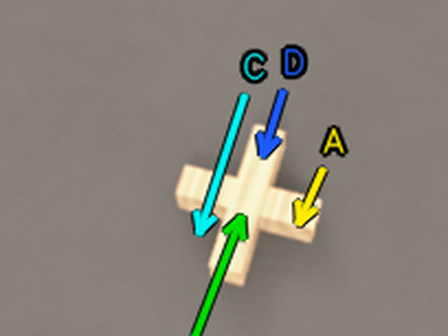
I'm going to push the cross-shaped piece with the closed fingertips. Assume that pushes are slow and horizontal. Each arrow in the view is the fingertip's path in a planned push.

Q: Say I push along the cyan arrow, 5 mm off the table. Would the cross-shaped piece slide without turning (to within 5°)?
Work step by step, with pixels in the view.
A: The push goes from (244, 96) to (199, 232).
In the view, it goes mostly down.
The center of mass is at (248, 204).
The push's line passes left of the center of mass.
Pushing down, left of the center of mass, turns it counterclockwise.
Answer: No
